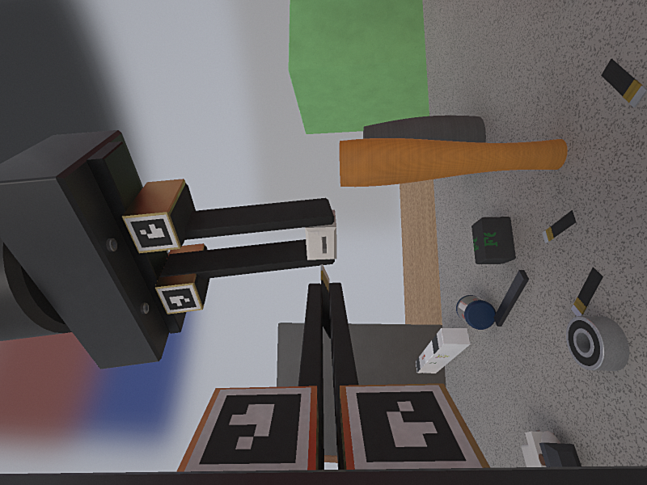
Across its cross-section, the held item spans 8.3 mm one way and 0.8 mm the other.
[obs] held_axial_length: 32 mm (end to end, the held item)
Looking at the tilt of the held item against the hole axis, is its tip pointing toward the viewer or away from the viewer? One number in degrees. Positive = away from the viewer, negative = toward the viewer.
+2

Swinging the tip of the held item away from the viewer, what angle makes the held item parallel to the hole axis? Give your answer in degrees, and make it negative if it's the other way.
-2

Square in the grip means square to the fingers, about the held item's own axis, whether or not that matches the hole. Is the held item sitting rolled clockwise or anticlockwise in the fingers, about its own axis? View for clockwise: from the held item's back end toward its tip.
Anticlockwise

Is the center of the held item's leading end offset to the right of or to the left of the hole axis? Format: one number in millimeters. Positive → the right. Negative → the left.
-0.2

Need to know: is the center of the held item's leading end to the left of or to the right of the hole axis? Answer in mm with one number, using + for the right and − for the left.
-0.2

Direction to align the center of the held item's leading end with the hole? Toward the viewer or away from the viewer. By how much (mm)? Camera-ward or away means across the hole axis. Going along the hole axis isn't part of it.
Toward, 5.6 mm

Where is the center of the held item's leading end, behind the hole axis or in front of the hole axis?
Behind

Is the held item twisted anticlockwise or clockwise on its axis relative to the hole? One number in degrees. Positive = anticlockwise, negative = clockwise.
+19

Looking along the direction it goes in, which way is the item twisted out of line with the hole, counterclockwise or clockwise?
It's twisted 19° counterclockwise out of line.

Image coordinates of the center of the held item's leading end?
(325, 271)

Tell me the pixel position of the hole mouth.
(324, 245)

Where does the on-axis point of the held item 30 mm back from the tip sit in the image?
(326, 326)

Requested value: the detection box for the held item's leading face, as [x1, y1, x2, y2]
[320, 264, 329, 278]

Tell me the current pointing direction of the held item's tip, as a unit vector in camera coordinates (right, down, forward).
[0.02, -0.57, 0.82]

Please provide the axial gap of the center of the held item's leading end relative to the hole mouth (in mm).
11.3 mm

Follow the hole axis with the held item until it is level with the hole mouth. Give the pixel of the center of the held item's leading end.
(324, 255)

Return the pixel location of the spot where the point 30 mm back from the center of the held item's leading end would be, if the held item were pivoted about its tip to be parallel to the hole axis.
(327, 327)
